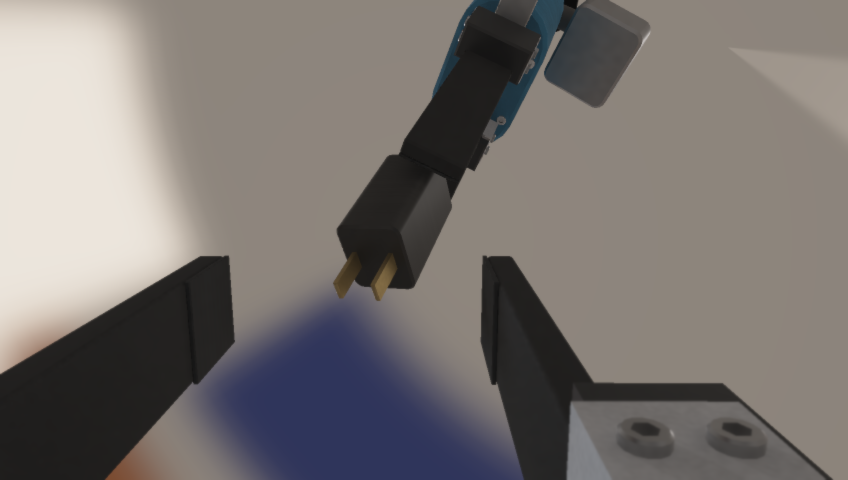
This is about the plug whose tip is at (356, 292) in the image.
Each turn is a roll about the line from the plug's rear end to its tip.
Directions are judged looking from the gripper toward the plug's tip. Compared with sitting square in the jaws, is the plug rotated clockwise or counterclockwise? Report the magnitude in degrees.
32 degrees clockwise

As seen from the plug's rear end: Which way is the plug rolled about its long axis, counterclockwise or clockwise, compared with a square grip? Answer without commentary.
clockwise

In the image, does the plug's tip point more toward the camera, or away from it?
toward

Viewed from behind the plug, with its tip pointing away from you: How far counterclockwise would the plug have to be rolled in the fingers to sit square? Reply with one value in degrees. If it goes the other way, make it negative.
32
